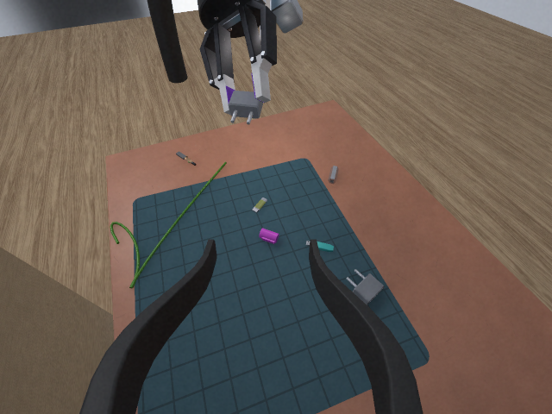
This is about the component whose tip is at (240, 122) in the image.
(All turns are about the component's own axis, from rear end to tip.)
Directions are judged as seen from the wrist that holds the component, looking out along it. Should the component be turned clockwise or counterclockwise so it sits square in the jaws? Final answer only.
Clockwise

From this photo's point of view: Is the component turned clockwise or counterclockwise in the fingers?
Clockwise

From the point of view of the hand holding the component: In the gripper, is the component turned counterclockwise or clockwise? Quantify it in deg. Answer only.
Counterclockwise, 30.2°
